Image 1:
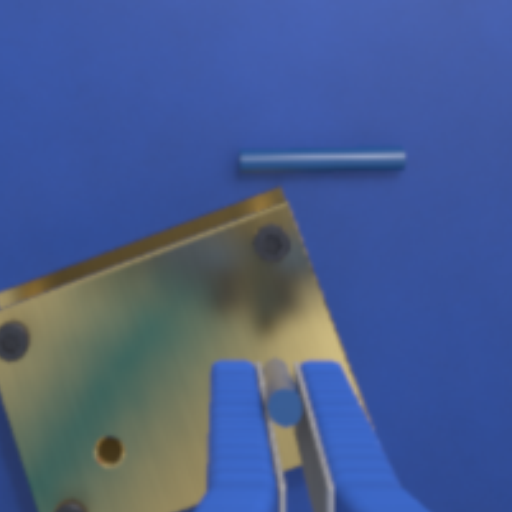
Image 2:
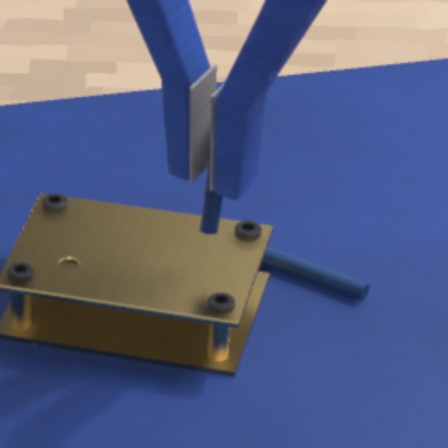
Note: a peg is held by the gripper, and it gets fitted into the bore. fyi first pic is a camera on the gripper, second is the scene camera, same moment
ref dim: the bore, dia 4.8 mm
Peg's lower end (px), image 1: (276, 373)
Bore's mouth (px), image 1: (109, 451)
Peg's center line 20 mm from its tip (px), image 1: (281, 392)
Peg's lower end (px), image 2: (208, 230)
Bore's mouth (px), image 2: (69, 263)
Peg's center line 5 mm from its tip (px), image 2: (211, 212)
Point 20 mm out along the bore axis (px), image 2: (69, 197)
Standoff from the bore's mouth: 11.3 mm
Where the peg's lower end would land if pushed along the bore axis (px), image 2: (206, 268)
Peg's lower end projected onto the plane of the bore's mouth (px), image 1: (271, 348)
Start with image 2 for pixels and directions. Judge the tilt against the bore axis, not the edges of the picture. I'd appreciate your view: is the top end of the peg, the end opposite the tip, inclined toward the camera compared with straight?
No
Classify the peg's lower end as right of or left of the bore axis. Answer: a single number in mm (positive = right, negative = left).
34.3
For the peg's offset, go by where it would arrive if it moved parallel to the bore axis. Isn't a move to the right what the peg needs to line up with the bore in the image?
No
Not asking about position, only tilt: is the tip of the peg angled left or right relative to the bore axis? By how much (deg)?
5° left
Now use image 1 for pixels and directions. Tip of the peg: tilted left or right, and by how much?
Right by 3°
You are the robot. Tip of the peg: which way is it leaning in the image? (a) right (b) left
a
